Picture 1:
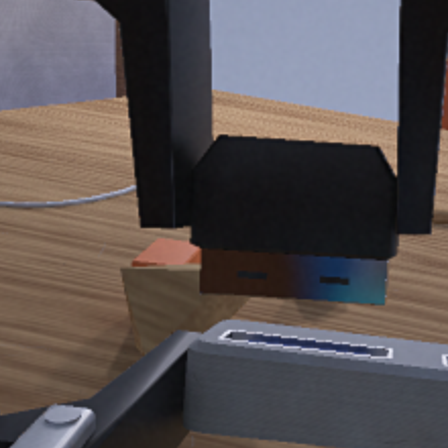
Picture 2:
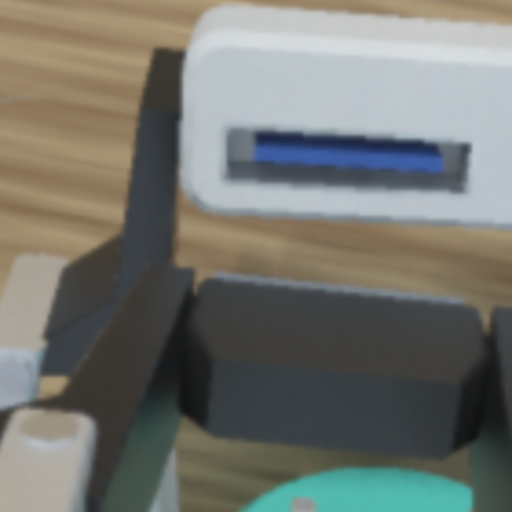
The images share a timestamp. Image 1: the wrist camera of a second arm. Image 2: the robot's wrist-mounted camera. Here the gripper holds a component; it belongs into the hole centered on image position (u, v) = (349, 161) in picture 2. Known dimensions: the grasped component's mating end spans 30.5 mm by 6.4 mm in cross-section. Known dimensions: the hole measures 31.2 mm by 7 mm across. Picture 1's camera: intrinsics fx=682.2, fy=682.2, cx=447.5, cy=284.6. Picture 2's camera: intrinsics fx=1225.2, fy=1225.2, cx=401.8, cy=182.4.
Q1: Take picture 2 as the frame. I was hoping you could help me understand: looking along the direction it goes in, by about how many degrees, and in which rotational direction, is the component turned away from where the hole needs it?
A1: 2° clockwise
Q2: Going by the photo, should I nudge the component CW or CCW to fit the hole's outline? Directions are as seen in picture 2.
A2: Nudge it 2° CCW.
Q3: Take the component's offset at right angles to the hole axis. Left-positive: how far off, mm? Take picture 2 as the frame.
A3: 3.9 mm
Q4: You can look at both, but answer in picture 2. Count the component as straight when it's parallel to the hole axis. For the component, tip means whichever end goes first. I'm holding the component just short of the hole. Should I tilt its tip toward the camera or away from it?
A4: Toward the camera.
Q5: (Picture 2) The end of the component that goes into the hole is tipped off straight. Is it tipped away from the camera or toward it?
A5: away
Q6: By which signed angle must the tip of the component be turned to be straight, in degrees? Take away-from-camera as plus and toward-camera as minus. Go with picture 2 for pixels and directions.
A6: -2°
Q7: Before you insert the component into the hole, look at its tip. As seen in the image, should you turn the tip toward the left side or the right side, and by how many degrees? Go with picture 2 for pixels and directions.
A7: The left side, 3 degrees
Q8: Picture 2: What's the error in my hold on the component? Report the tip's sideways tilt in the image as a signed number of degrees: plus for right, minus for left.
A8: 3°
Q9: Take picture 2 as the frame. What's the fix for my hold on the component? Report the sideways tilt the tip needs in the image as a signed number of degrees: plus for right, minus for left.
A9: -3°
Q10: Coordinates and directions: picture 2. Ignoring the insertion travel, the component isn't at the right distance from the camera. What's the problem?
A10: It's too far from the camera.
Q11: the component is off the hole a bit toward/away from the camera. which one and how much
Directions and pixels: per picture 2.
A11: away, 14.7 mm
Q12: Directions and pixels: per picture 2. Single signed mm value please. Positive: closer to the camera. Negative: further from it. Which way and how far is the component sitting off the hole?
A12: -14.7
